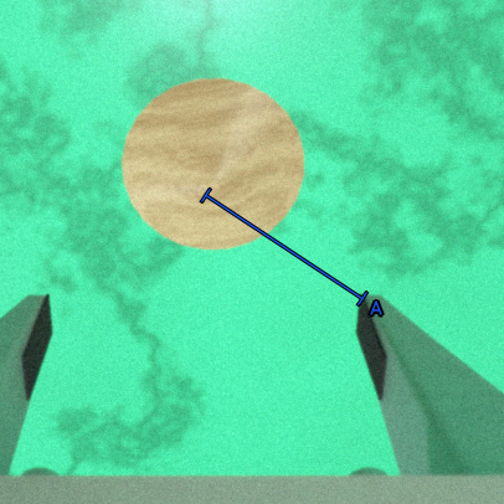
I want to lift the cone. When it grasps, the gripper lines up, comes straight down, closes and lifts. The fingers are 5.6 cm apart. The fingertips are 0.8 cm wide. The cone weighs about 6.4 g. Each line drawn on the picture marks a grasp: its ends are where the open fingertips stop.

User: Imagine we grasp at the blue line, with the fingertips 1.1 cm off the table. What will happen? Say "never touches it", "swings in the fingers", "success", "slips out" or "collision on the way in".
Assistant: collision on the way in
